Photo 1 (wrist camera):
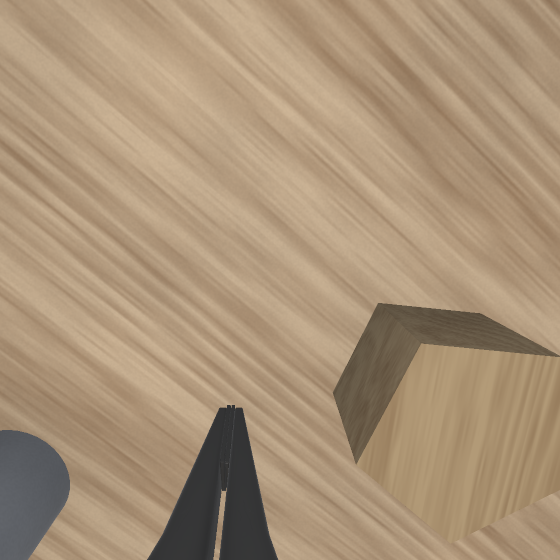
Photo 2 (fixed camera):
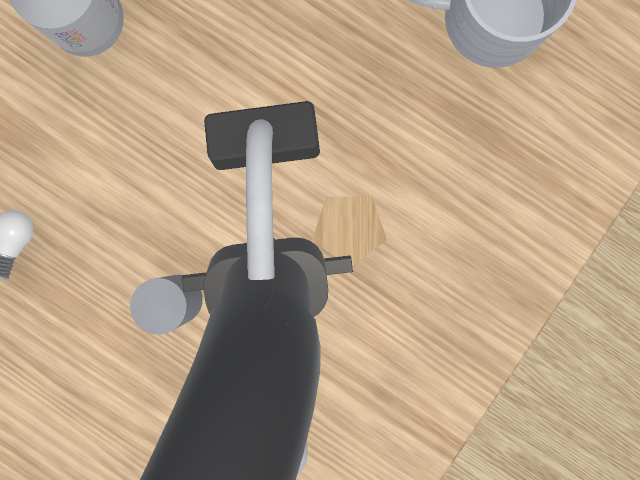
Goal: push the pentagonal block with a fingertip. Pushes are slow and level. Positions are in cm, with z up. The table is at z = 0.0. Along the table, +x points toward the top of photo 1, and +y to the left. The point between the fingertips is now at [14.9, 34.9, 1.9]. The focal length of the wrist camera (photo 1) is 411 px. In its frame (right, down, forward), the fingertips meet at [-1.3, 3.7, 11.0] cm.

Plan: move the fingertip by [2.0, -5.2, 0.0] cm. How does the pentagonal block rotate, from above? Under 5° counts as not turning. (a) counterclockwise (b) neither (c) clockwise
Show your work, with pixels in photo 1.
The push goes from [231, 418] to [431, 345].
In photo 1, it goes mostly right.
The center of mass is at [440, 403].
The push's line passes above the center of mass.
Pushing right, above the center of mass, turns it clockwise.
Answer: c

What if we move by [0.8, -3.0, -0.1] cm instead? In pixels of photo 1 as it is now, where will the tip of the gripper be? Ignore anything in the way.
[342, 386]
